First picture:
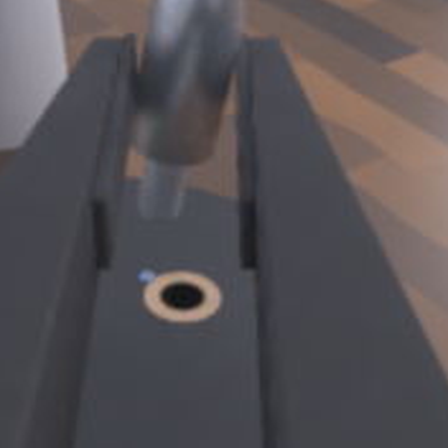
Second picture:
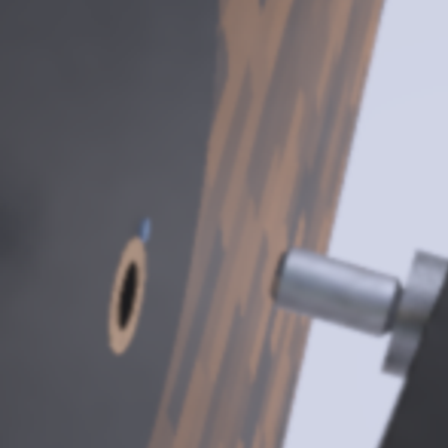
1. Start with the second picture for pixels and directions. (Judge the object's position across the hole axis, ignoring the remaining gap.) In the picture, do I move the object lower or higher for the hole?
Move it lower in the picture.
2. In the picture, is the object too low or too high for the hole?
It's too high in the picture.
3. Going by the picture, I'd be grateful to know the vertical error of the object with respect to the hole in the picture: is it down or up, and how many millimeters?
Up, 4.0 mm
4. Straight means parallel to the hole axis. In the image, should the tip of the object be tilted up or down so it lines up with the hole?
down
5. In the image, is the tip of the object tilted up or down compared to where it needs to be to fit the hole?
up
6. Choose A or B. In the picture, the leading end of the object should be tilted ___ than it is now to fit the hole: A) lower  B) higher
A
